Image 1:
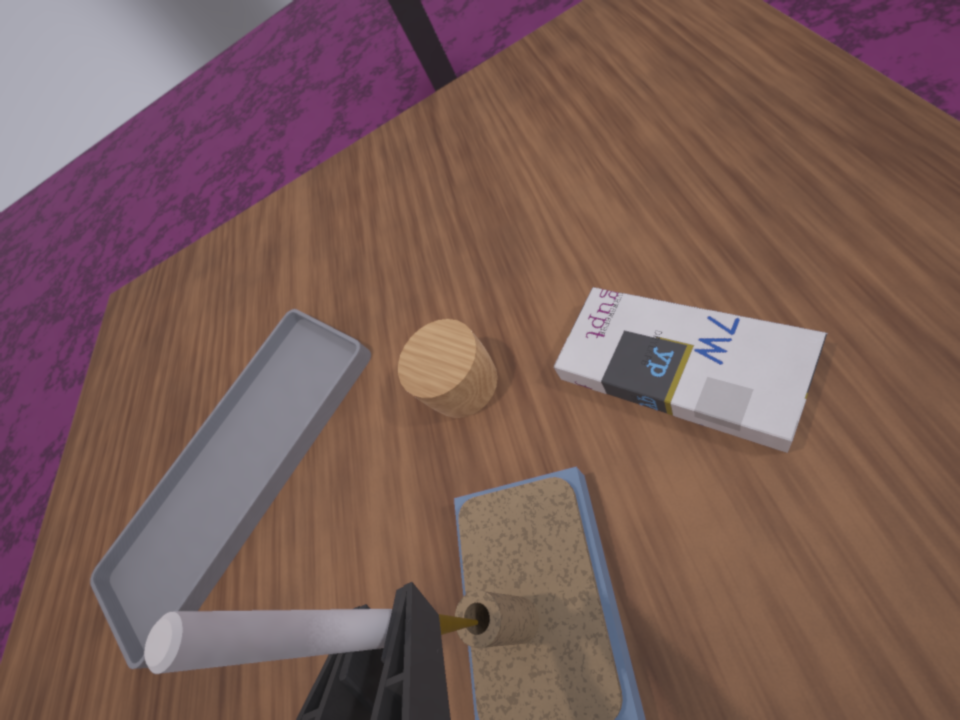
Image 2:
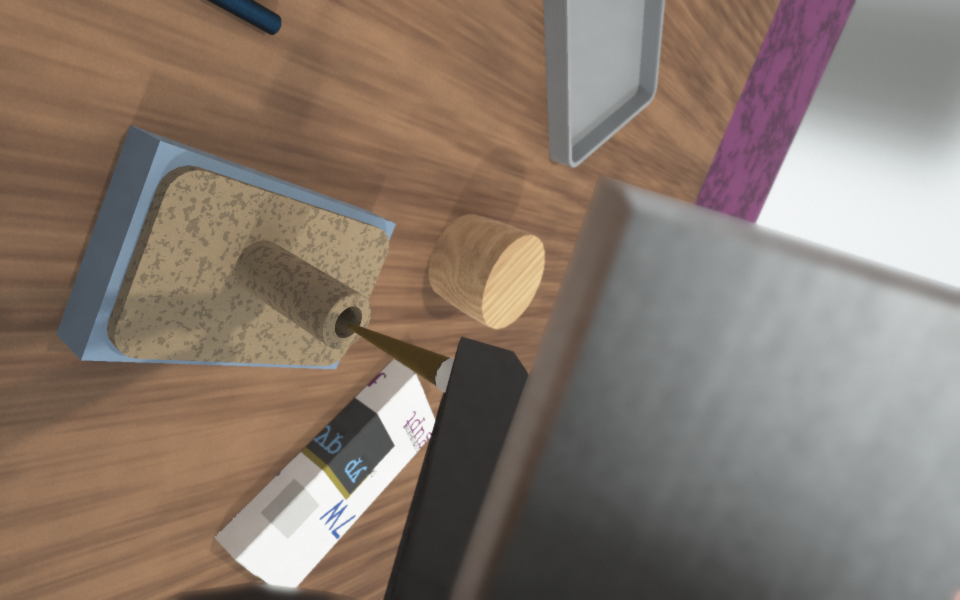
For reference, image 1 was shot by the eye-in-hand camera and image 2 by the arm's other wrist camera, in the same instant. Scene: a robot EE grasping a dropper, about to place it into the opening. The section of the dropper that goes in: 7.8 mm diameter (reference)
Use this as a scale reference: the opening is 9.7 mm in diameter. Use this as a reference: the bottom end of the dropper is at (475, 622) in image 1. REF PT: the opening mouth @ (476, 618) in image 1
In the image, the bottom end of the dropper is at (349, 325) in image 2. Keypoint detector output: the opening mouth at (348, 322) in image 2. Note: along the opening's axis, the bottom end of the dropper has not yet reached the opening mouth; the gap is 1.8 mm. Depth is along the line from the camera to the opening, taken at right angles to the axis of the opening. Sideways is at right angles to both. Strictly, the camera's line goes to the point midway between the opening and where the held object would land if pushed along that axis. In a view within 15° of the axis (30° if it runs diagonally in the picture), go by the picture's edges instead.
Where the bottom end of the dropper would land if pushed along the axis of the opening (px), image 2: (345, 322)
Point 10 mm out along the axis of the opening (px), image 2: (373, 337)
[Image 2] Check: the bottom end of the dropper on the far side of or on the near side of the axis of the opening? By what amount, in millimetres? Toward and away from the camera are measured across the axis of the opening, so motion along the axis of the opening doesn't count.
Near side, 1.1 mm
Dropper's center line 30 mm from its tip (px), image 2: (430, 365)
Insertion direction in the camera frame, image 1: [0.40, 0.45, 0.80]
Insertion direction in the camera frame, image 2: [-0.76, -0.39, 0.52]
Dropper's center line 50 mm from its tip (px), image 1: (377, 628)
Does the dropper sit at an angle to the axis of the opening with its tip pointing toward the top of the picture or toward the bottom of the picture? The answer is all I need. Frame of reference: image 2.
Down
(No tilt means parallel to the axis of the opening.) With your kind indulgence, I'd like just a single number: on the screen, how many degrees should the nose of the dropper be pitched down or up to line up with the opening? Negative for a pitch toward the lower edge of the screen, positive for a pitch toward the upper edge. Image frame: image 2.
+5°
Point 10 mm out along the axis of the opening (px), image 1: (463, 618)
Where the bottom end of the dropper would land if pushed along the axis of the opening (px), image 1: (478, 622)
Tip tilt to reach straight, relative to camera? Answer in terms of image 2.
3° toward the camera.
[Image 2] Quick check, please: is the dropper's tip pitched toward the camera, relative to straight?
No
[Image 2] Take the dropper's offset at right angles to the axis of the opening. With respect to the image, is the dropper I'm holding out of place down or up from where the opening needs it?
down
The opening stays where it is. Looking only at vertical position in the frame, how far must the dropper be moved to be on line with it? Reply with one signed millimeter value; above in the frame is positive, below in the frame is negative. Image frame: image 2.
+0.6 mm
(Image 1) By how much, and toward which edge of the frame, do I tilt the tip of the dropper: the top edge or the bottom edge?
2° toward the bottom edge
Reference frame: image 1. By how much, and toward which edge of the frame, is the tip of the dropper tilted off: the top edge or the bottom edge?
2° toward the top edge
